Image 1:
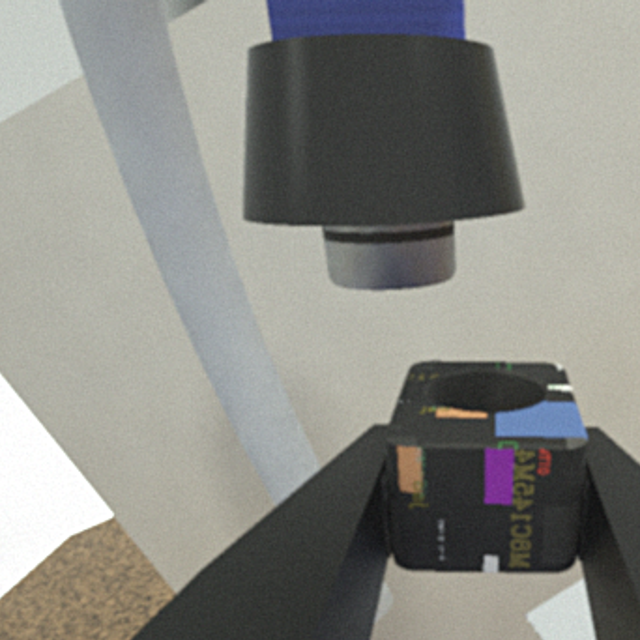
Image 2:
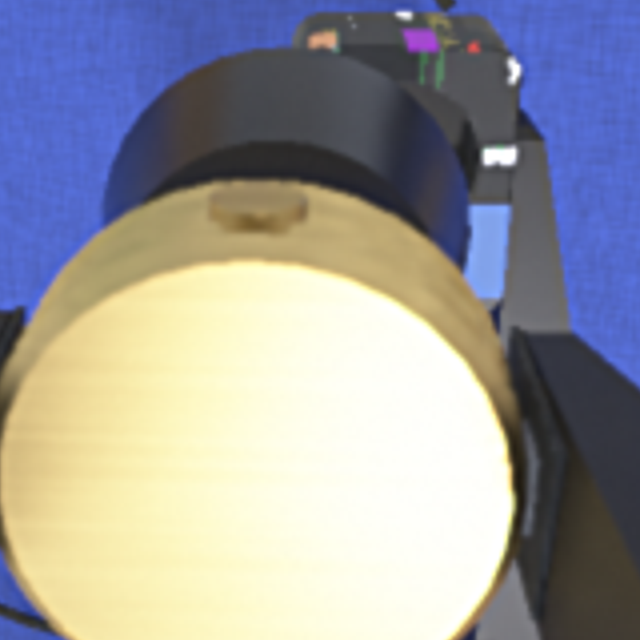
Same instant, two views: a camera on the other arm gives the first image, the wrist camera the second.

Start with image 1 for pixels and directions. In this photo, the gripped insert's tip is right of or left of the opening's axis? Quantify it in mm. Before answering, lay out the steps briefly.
Tip at (393, 277), opening at (486, 388)
Gap along the axis ≈ 23.1 mm
Pushed straight in, it lands at (399, 386)
Its miss has a component of 87.2 px left
Scale that way ≈ 4.64 px/mm
Offset = 87.2 / 4.64 = 18.8 mm
Answer: 18.8 mm left

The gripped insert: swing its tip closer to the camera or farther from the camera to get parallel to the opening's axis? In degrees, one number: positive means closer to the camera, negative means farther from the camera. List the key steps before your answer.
If it were straight, the gripped insert would be seen about 79° from end-on
It's seen about 80° from end-on
Its back end leans 80 - 79 = 1° farther from the camera, so its tip points closer to the camera
Answer: -1
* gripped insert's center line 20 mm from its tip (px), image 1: (384, 168)
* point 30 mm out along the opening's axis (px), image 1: (488, 243)
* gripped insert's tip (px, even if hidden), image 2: (288, 204)
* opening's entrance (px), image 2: (402, 162)
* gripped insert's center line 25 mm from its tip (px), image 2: (281, 264)
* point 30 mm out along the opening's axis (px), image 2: (417, 223)
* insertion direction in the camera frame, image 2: [0.02, -0.43, 0.90]
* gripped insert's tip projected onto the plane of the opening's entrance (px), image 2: (289, 159)
